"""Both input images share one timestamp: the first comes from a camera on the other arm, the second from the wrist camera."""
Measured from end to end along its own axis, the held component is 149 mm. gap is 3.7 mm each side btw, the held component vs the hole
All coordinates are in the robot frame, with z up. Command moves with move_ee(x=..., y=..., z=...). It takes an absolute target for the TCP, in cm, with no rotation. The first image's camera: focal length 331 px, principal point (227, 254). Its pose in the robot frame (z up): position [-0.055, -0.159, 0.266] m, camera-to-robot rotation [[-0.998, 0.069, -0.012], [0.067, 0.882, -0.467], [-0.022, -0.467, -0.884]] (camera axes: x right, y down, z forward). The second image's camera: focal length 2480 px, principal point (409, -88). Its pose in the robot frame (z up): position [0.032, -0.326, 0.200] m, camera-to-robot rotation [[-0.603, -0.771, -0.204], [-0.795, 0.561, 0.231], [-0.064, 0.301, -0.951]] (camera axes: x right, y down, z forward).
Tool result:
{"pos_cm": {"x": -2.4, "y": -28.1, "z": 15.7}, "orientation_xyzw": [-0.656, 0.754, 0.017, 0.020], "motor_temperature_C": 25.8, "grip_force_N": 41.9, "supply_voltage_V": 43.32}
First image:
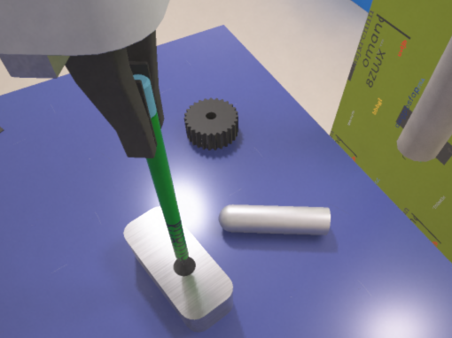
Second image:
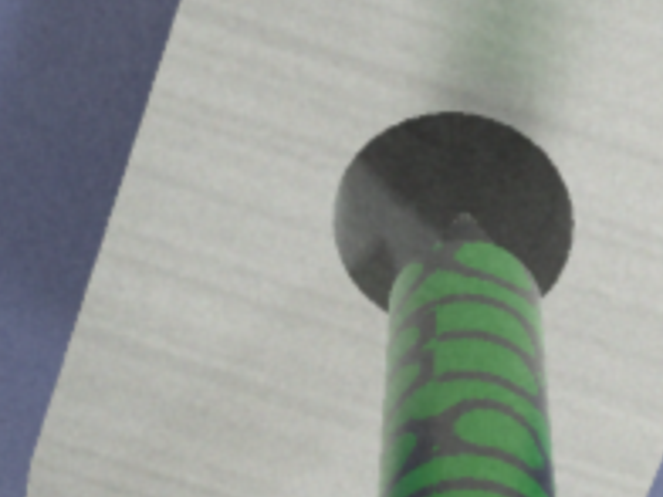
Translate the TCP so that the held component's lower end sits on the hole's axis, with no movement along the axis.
move_ee(x=-2.4, y=-28.0, z=15.7)
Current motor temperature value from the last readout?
25.8 C
